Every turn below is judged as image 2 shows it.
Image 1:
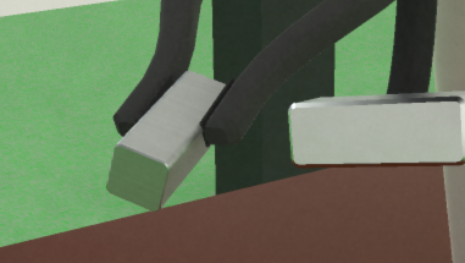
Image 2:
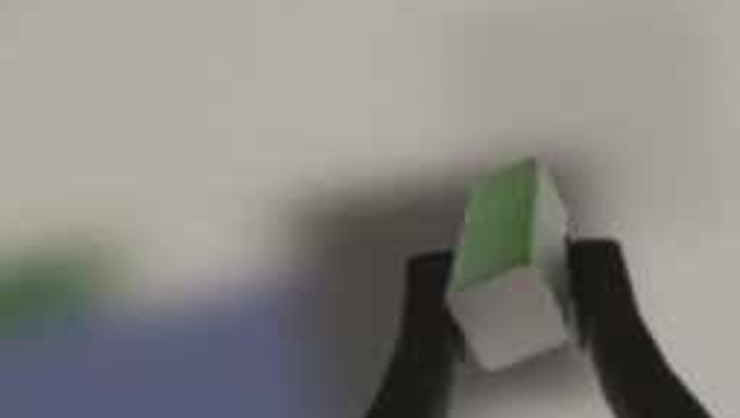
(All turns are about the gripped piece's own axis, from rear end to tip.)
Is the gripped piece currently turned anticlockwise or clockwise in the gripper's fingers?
Anticlockwise

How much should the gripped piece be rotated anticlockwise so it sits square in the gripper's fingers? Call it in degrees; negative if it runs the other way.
-22.5
